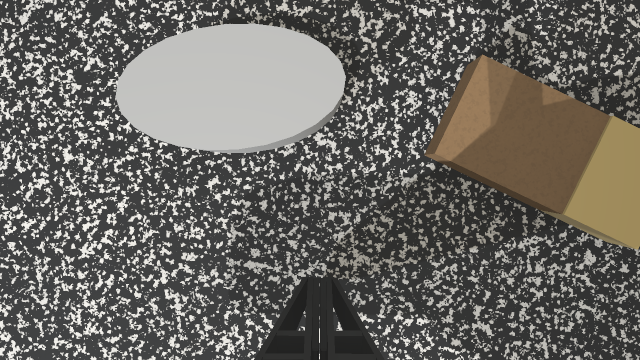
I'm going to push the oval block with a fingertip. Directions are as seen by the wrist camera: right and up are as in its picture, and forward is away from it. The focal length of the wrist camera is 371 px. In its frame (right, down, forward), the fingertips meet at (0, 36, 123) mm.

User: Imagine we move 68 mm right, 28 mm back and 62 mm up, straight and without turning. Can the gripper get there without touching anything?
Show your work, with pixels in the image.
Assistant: Path of the gripper's tip: (319, 288) to (586, 78)
Height above the table: 8 mm to 34 mm
Nothing is in the way.
Answer: Yes.
